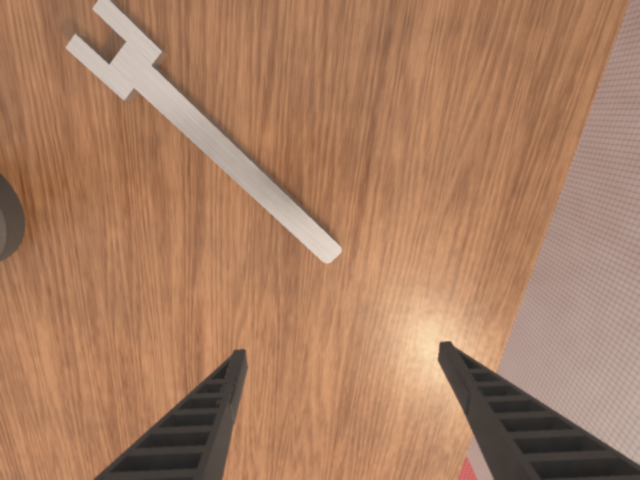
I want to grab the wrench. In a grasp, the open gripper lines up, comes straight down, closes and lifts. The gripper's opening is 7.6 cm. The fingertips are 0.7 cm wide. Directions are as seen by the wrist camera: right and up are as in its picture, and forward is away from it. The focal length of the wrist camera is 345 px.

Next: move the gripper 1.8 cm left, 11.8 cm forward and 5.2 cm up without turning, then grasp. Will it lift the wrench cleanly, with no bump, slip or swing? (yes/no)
no

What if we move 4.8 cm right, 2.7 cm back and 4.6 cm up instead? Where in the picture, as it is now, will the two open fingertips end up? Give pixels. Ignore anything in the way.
(379, 242) and (615, 234)

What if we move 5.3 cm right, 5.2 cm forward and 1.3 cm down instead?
(365, 349) and (502, 344)

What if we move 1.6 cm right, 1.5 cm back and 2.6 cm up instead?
(283, 298) and (497, 290)

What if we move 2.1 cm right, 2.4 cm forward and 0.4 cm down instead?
(303, 349) and (466, 343)

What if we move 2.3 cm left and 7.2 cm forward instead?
(233, 317) and (358, 312)

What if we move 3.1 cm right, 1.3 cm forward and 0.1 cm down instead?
(325, 349) and (499, 342)

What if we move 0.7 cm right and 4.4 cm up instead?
(264, 248) and (455, 241)

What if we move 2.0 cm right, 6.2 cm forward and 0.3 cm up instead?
(304, 317) and (435, 312)
